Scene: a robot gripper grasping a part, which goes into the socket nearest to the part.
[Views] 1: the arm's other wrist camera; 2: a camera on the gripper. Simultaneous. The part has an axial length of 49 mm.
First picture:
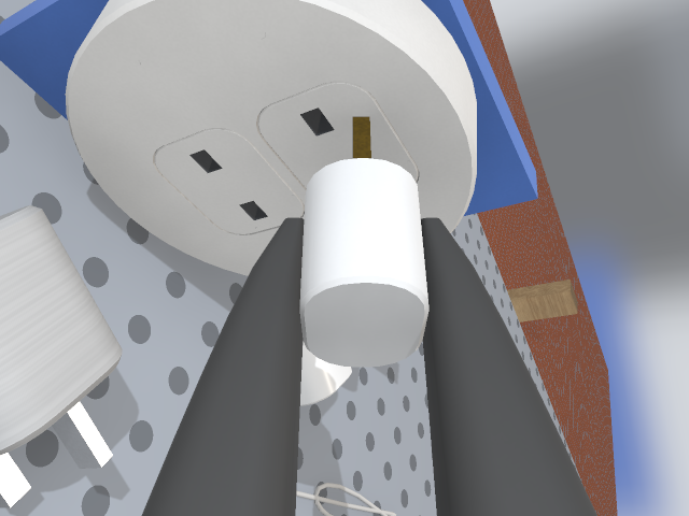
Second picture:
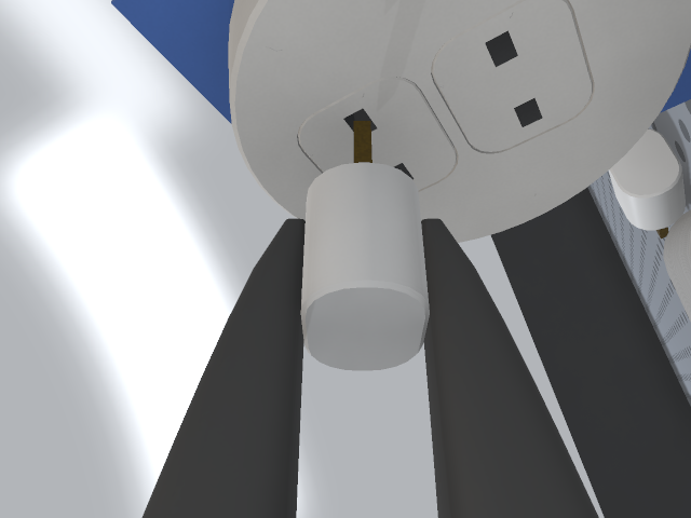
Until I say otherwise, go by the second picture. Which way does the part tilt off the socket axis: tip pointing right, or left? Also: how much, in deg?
right, 7.4 degrees
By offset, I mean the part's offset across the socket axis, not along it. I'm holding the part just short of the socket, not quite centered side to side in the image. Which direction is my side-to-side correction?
Rightward.
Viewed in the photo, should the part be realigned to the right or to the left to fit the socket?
Right
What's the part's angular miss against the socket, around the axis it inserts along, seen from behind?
29.6 degrees clockwise
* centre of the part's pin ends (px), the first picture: (360, 158)
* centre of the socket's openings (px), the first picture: (339, 152)
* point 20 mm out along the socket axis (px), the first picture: (328, 212)
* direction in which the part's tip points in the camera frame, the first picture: [0.00, -0.81, 0.59]
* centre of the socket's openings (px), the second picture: (381, 150)
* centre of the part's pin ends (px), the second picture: (360, 162)
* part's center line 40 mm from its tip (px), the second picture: (363, 296)
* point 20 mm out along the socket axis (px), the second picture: (395, 209)
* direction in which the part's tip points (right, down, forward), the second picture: [0.00, -0.81, 0.59]
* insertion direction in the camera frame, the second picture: [-0.13, -0.80, 0.59]
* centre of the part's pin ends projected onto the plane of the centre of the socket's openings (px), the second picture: (359, 155)
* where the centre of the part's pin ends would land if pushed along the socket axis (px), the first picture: (361, 151)
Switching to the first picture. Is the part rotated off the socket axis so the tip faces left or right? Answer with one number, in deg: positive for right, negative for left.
-7.3
